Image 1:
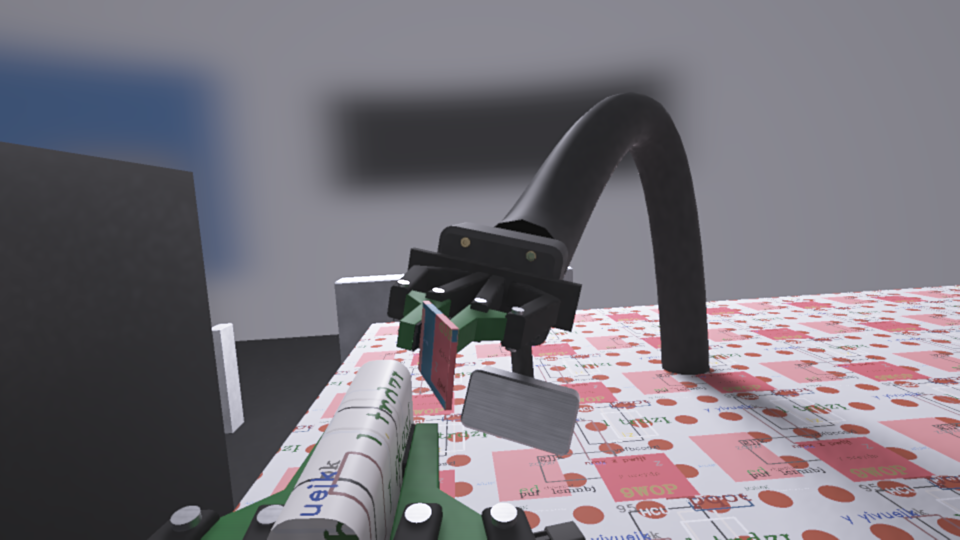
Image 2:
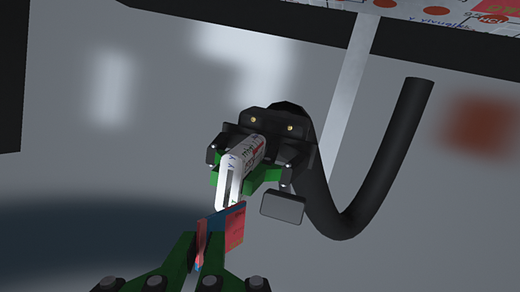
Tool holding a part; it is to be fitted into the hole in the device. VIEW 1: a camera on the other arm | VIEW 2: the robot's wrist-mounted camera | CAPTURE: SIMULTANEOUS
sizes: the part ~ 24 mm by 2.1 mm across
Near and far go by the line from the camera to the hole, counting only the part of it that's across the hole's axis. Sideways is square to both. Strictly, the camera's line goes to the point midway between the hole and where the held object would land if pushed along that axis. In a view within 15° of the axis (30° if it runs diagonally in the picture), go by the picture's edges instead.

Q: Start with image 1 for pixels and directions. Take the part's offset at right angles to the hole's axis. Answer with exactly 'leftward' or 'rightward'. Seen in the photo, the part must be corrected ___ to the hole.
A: leftward
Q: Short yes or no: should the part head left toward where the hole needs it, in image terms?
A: Yes
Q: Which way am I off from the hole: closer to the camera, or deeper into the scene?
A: Closer to the camera.
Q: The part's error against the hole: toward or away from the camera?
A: Toward
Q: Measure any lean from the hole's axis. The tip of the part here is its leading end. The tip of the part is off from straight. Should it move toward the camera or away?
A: away
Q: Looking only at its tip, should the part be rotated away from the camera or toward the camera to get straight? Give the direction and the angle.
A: Away from the camera, 8°
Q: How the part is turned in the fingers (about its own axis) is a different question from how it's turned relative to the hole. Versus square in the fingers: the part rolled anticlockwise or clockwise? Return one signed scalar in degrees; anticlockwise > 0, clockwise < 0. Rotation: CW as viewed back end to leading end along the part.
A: -6
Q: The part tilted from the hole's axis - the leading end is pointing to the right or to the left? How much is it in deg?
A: Right, 20 degrees
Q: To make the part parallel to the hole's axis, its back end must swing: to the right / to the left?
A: Right
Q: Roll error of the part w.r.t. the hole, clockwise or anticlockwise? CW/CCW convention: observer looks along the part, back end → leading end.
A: Anticlockwise
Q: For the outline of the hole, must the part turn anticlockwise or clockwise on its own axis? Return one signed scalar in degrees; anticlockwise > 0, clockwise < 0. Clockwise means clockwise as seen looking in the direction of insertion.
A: -7
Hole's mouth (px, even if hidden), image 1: [387, 423]
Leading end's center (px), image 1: [451, 370]
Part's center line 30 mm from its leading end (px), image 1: [424, 337]
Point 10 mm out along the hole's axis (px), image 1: [394, 403]
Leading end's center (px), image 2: [243, 221]
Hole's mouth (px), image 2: [227, 189]
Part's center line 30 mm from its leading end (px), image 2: [200, 244]
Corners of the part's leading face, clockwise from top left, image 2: [243, 199], [246, 201], [243, 242], [240, 240]
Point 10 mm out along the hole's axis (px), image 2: [221, 197]
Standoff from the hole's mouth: 13.9 mm
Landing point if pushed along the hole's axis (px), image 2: [251, 208]
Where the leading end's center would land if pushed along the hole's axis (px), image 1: [448, 395]
